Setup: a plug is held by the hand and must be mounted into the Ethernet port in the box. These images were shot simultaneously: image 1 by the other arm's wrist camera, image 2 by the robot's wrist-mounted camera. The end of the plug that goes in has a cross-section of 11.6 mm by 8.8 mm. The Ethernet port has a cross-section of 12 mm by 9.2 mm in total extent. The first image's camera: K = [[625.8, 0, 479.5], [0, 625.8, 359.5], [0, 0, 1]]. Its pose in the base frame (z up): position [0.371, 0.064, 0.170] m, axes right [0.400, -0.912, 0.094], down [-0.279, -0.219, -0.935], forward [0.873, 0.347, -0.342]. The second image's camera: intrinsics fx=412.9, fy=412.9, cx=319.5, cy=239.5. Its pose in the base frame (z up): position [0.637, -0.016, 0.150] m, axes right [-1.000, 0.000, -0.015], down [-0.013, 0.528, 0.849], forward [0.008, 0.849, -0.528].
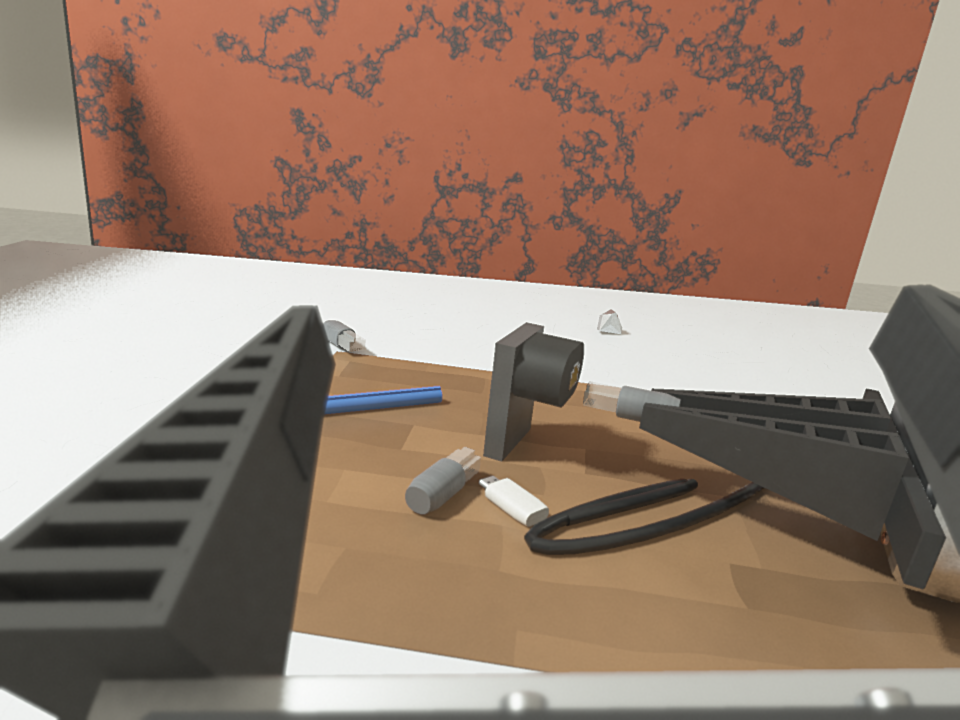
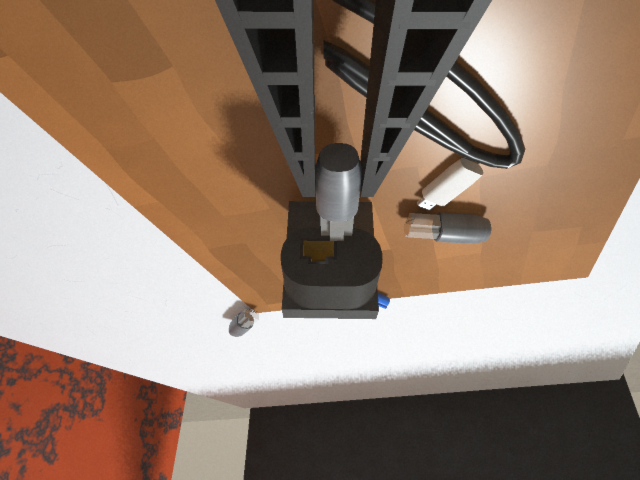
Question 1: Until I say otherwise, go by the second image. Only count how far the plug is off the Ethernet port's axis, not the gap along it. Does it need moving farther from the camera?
No.
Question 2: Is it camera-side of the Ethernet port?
No.
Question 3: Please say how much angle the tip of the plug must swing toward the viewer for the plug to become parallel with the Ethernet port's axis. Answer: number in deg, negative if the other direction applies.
2
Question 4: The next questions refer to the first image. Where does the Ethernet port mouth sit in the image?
x=574, y=377
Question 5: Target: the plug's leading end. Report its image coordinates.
x=586, y=394
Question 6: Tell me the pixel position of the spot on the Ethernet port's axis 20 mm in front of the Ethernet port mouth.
x=617, y=387
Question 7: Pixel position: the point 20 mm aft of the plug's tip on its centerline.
x=631, y=403
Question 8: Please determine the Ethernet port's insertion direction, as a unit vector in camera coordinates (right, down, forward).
[-0.91, -0.22, 0.35]
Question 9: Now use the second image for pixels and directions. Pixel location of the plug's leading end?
x=336, y=228
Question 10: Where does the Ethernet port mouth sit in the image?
x=318, y=248
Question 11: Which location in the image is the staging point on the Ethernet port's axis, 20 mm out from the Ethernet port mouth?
x=318, y=219
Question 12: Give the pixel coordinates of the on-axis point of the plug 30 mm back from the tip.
x=338, y=178
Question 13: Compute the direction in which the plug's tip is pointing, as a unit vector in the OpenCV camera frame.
[0.02, 0.50, 0.87]
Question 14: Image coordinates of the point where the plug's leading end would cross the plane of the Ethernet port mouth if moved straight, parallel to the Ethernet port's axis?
x=335, y=239
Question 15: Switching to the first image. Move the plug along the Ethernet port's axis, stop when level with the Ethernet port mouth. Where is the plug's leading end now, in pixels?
x=569, y=389
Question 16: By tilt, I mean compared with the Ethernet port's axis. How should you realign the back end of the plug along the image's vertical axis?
Tilt it down
